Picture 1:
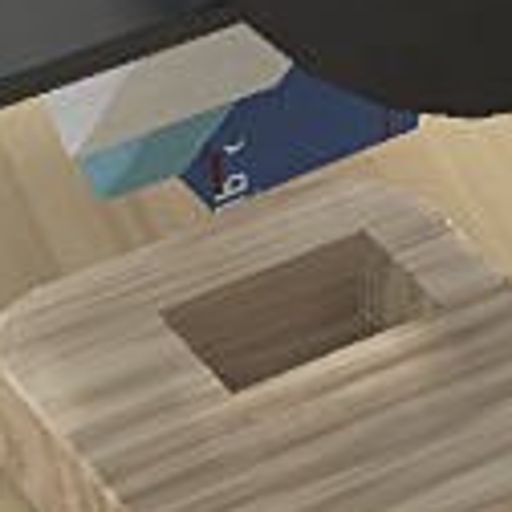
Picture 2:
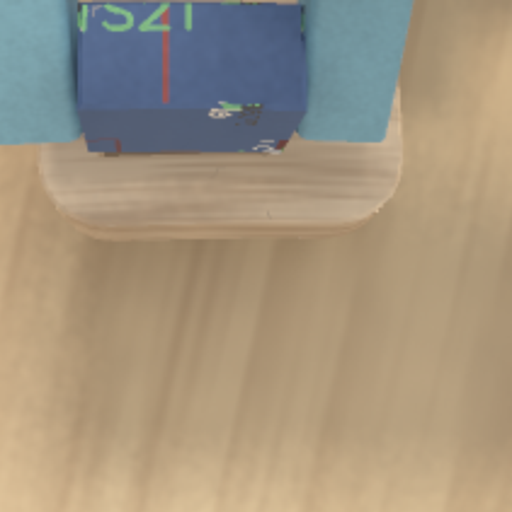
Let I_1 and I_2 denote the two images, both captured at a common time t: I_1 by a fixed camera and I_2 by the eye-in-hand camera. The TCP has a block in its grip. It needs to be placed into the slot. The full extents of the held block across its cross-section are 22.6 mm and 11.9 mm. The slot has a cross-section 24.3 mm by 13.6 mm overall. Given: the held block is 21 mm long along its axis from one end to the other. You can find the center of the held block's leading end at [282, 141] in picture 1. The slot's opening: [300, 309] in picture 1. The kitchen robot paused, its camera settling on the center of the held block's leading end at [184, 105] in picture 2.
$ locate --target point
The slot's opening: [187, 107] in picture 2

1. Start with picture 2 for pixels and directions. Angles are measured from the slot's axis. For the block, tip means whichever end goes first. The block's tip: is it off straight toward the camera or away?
Away, by 1.8°.
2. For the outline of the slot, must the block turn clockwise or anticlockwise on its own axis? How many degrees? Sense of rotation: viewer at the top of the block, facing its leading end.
0.9 degrees anticlockwise
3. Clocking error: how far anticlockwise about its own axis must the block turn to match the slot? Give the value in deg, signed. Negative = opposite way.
0.9
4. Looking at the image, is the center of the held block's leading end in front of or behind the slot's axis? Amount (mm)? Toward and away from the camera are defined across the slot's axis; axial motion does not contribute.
5.0 mm in front
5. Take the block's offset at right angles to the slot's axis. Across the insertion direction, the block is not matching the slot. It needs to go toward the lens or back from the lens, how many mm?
Back from the lens, 5.0 mm.
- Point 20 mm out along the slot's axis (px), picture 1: [310, 149]
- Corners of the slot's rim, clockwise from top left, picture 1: [156, 312], [365, 229], [444, 307], [232, 394]
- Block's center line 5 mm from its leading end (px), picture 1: [282, 99]
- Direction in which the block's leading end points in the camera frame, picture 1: [0.12, 0.72, 0.68]
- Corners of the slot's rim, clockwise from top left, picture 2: [96, 65], [275, 62], [278, 153], [98, 157]
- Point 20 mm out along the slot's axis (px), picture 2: [186, 60]
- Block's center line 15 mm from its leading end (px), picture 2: [189, 69]
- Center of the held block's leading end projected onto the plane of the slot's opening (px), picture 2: [185, 141]
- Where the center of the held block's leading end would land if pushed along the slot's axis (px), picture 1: [275, 279]
